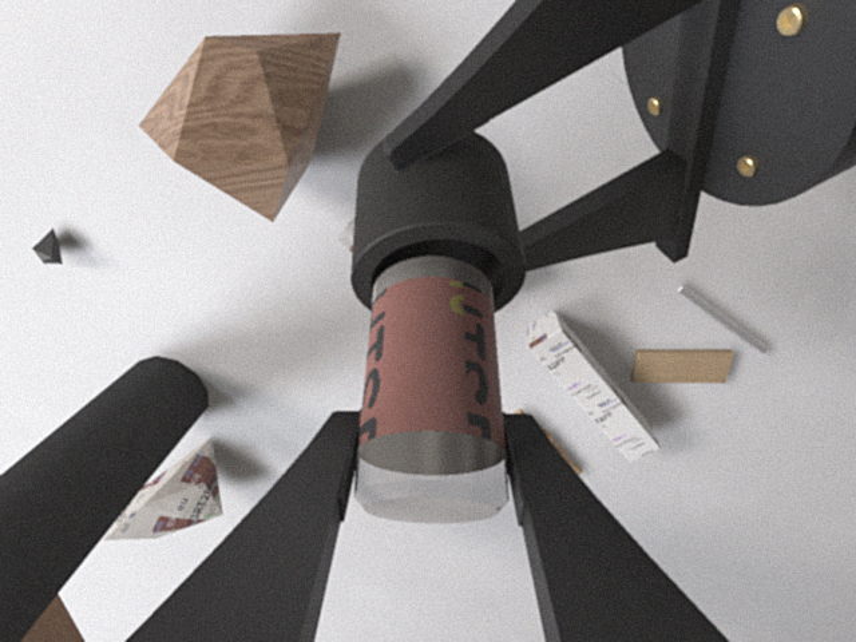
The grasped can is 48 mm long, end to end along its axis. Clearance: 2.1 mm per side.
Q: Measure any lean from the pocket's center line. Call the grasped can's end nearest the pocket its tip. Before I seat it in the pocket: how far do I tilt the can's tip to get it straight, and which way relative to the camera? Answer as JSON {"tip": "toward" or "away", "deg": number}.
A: {"tip": "toward", "deg": 2}

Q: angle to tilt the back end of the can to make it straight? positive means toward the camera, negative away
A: -2°

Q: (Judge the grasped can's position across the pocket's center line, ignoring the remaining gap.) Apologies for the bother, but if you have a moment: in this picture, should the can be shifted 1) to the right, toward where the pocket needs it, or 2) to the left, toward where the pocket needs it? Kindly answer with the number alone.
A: 1

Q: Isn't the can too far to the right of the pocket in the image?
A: No

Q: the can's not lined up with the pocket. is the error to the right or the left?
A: to the left

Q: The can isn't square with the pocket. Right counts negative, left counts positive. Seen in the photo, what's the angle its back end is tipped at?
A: 3°

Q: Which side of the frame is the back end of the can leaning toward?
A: Left

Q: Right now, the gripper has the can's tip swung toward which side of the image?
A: Right
